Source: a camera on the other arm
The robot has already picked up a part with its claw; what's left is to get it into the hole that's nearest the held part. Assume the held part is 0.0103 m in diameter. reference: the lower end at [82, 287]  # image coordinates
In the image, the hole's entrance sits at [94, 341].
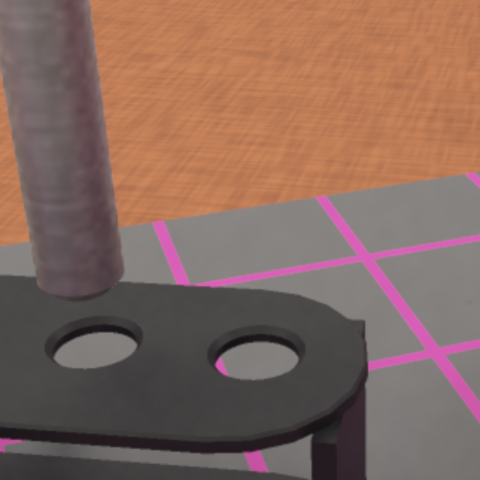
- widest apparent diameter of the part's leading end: 58 px
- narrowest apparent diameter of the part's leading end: 27 px
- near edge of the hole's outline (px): [97, 363]
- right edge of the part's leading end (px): [111, 283]
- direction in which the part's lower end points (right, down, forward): [0.01, 0.88, 0.47]
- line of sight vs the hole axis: 58.3 degrees
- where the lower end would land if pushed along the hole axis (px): [93, 360]
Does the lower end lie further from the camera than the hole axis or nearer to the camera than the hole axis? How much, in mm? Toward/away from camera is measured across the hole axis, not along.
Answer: 4.6 mm nearer
